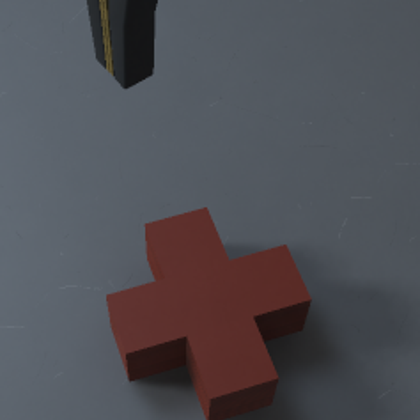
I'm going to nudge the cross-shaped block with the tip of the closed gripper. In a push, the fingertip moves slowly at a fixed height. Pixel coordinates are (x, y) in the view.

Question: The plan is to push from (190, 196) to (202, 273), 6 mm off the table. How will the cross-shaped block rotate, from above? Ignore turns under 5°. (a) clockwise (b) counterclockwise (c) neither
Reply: c
